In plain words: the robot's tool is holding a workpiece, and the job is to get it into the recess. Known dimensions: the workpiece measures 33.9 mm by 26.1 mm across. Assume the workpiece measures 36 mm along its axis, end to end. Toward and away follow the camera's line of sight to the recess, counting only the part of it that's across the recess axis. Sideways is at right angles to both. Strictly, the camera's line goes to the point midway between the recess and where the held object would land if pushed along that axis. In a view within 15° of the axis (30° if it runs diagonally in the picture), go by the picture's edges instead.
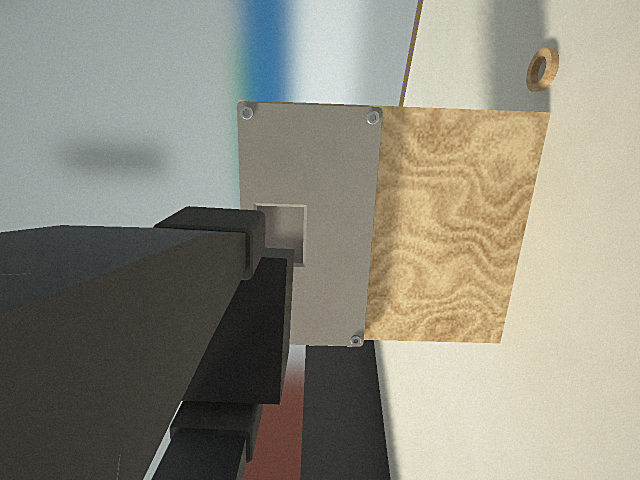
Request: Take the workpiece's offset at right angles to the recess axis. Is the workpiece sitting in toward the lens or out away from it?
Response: in

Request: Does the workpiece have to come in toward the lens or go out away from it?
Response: out

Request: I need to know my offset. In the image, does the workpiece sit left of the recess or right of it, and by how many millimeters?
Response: Left of it, 2 mm

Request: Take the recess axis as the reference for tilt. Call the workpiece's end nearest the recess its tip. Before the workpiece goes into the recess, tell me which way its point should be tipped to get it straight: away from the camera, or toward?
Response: Toward

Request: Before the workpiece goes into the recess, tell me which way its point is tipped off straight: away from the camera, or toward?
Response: Away

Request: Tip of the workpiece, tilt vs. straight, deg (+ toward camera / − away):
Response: -15°
